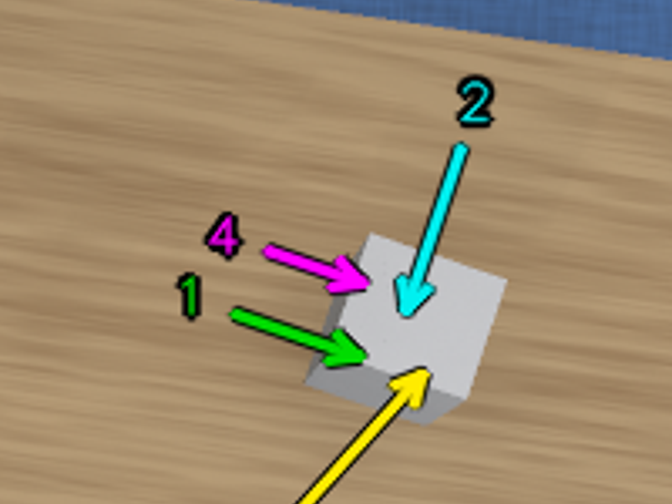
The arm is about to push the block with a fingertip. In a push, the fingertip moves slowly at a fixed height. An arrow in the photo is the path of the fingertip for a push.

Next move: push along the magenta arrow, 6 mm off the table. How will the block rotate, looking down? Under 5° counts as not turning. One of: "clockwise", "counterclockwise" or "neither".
clockwise
